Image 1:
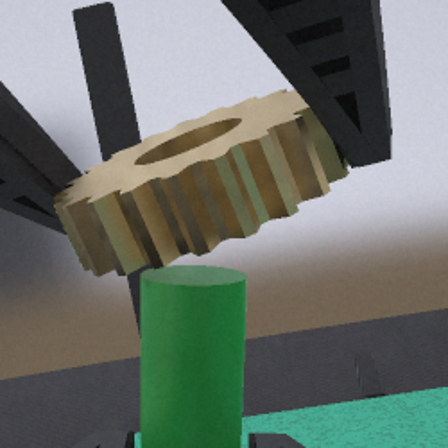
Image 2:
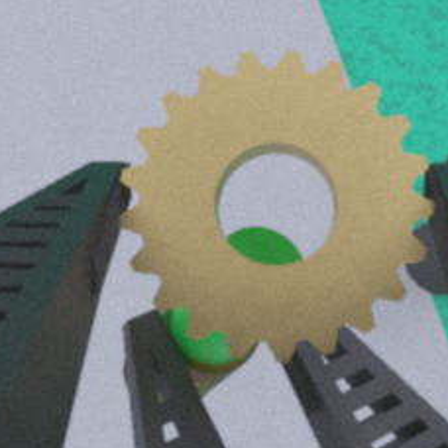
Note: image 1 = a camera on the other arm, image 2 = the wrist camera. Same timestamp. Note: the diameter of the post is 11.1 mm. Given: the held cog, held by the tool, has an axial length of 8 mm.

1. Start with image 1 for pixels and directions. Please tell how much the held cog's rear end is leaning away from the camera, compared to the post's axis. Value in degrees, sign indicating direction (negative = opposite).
-7
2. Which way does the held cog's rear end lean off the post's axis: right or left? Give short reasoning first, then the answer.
Leading end at [216, 207]
10 mm back along its center line: [180, 122]
If it were straight, that would be at [218, 114]
The difference has a component of 37.6 px left
At about 9.54 px/mm, that's 37.6 / 9.54 = 3.9 mm
Its rear end leans asin(3.9 / 10) = 23° that way, so its leading end points right
Final answer: left
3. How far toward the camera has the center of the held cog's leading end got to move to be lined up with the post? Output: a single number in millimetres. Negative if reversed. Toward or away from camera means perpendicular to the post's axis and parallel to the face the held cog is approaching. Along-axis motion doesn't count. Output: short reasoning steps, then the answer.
Image 1: leading end at [216, 207], post at [193, 274]
Image 2: leading end at [276, 210], post at [260, 273]
Let g be the gap along the axis, d the offset away from image 1's camera, and s the offset to the right in image 1
s ≈ 2.2 mm
In image 1 it looks 7.3 mm out along the axis: 0.98 g + 0.19 d = 7.3
In image 2 it looks -3.3 mm across the axis (right is positive): -0.93 d + 0.37 s = -3.3
Solving: g = 6.6 mm, d = 4.4 mm
Final answer: 4.4
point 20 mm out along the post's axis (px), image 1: [197, 82]
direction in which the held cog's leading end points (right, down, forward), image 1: [0.38, 0.82, 0.42]
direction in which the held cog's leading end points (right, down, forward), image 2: [-0.01, 0.15, 0.99]
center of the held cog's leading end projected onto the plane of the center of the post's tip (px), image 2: [259, 231]
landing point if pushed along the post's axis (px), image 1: [214, 267]
